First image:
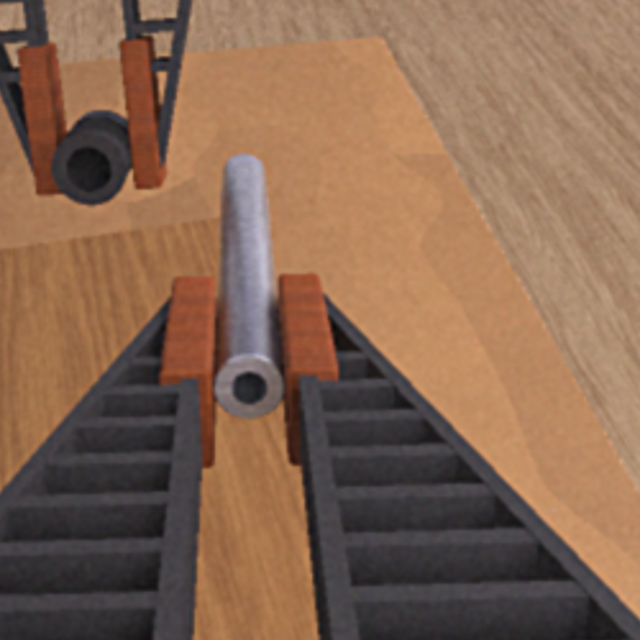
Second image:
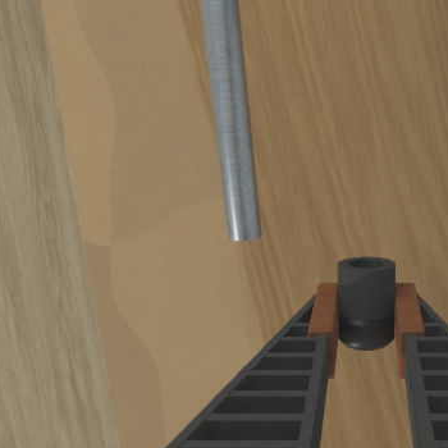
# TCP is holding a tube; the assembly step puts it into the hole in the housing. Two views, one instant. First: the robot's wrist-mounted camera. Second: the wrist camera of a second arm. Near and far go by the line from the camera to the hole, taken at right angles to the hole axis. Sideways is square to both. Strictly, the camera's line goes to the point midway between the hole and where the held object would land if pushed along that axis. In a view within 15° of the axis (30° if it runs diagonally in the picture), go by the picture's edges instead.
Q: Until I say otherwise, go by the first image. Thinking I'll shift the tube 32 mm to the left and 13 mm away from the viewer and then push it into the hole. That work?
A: Yes. It's already straight, so go ahead.

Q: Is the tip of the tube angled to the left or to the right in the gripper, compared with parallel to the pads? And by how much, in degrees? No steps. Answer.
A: 0 deg

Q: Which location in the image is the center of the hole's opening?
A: (88, 169)

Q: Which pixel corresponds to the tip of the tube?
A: (243, 175)

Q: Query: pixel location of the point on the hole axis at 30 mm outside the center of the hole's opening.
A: (64, 211)

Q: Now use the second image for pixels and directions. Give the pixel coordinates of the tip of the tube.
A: (245, 237)

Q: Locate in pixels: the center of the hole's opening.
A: (366, 263)

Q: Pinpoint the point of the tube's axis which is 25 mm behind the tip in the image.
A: (235, 145)

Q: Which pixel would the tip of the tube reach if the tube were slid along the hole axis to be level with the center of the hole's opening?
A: (246, 262)

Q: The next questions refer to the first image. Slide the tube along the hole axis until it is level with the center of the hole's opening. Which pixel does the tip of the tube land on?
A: (244, 166)

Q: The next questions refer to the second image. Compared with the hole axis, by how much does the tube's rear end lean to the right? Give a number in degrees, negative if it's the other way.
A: -2
